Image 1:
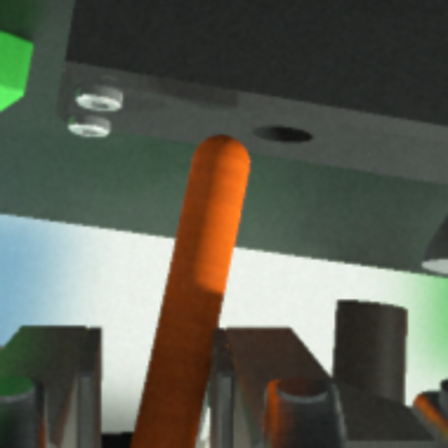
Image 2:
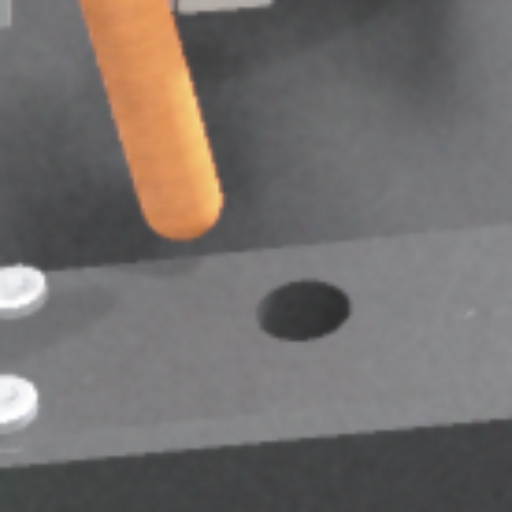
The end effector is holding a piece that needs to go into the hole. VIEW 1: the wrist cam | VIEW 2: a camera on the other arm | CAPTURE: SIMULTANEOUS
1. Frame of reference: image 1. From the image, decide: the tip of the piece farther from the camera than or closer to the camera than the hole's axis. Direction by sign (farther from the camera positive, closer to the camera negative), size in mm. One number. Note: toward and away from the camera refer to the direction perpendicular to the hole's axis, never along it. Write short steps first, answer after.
Image 1: tip at (226, 136), hole at (282, 134)
Image 2: tip at (189, 229), hole at (303, 310)
Let g be the gap along the axis, d the offset away from image 1's camera, and s the offset to the right in image 1
s ≈ -7.7 mm
In image 1 it looks 0.9 mm out along the axis: 0.97 g + 0.25 d + 0.01 s = 0.9
In image 2 it looks 9.0 mm out along the axis: 0.78 g - 0.61 d + 0.13 s = 9.0
Solving: g = 3.9 mm, d = -11.4 mm
Answer: -11.4

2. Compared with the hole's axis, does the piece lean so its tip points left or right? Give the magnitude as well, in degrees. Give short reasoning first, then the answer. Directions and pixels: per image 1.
Tip at (226, 136)
30 mm back along its center line: (177, 373)
If it were straight, that would be at (201, 378)
The difference has a component of 24.6 px left
At about 8.27 px/mm, that's 24.6 / 8.27 = 3.0 mm
Its back end leans asin(3.0 / 30) = 6° that way, so its tip points right
Answer: Right, 6°

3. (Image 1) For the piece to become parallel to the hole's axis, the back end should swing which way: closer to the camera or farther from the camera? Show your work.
If it were straight, the piece would be seen about 76° from end-on
It's seen about 78° from end-on
Its back end leans 78 - 76 = 2° farther from the camera, so its tip points closer to the camera
Answer: Closer

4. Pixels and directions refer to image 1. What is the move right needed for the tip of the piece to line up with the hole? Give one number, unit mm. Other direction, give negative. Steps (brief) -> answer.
Tip at (226, 136), hole at (282, 134)
Gap along the axis ≈ 4.0 mm
Pushed straight in, it lands at (229, 107)
Its miss has a component of 54.9 px left
Scale that way ≈ 7.16 px/mm
Offset = 54.9 / 7.16 = 7.7 mm
Answer: 7.7
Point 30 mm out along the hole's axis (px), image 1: (265, 353)
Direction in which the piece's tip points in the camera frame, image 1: [0.22, -0.92, 0.32]
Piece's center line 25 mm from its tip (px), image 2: (128, 18)
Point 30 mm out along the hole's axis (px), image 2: (268, 37)
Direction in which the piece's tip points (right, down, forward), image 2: [0.21, 0.76, 0.61]
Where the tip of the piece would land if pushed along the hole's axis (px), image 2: (194, 262)

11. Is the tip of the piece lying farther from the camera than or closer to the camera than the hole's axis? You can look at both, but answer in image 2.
Farther

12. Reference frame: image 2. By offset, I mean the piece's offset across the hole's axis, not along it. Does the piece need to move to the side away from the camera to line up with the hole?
No
